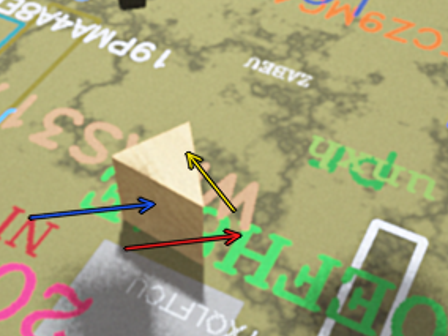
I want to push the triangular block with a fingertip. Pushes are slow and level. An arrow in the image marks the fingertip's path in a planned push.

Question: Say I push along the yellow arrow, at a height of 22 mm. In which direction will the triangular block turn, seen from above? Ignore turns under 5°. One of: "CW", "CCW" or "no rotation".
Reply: CCW
